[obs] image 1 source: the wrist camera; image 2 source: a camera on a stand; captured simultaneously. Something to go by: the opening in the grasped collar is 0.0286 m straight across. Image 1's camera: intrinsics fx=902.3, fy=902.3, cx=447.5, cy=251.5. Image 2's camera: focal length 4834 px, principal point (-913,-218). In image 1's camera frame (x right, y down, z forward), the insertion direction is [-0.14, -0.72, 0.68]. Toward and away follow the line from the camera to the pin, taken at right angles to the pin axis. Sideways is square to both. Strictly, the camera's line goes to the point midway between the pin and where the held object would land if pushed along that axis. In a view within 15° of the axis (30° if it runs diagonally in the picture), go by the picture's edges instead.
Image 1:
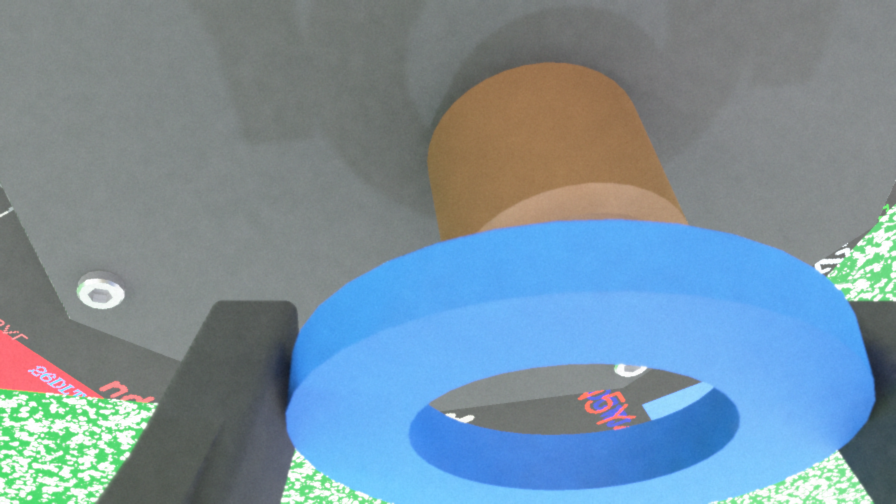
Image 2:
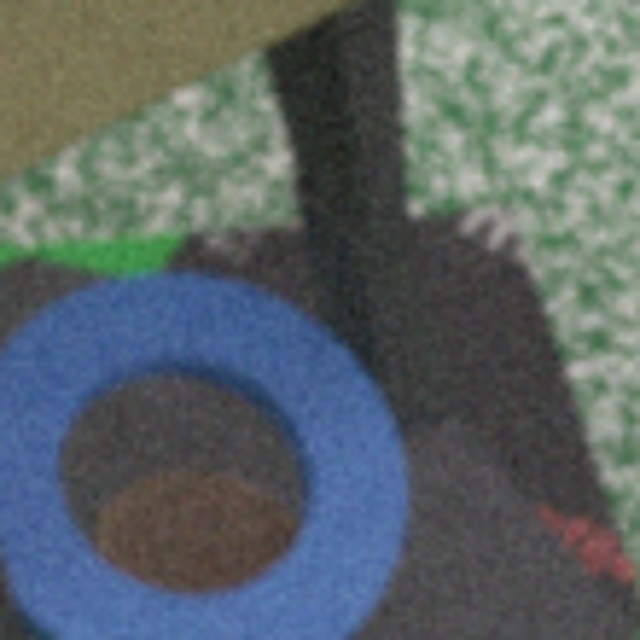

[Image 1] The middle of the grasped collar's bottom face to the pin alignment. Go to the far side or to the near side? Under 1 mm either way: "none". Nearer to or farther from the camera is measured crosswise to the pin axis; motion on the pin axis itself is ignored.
Far side
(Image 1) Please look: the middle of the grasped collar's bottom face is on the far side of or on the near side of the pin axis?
Near side
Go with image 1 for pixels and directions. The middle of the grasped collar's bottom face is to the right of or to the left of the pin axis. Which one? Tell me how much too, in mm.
3.3 mm left
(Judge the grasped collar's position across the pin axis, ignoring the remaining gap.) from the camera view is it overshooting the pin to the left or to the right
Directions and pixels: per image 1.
to the left
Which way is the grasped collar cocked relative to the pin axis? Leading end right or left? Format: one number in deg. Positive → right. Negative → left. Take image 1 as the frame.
10
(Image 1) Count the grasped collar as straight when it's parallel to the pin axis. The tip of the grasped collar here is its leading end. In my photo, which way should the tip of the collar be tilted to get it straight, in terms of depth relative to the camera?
Away from the camera
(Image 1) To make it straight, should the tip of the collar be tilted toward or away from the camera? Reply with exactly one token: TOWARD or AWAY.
AWAY
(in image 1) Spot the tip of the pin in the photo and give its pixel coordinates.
(576,289)
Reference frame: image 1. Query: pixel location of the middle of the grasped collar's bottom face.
(566,375)
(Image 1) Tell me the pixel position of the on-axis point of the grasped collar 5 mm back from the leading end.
(570,426)
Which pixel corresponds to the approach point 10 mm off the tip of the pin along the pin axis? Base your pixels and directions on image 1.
(600,366)
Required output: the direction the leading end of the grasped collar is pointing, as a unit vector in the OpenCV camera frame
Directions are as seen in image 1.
[0.00, -0.83, 0.55]
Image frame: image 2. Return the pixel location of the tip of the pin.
(207,557)
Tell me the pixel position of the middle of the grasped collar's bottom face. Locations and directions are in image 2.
(177,492)
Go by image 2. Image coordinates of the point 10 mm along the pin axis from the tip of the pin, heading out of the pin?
(221,512)
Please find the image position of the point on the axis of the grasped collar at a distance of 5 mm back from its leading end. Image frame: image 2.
(184,477)
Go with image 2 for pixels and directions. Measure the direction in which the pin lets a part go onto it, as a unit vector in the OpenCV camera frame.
[0.01, 0.65, 0.76]
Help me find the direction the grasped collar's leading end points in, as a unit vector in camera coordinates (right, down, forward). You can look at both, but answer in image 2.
[0.06, 0.47, 0.88]
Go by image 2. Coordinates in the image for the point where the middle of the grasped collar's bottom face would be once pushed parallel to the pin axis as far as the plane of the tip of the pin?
(160,551)
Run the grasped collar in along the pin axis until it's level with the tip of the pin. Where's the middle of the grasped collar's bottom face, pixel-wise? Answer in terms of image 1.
(538,272)
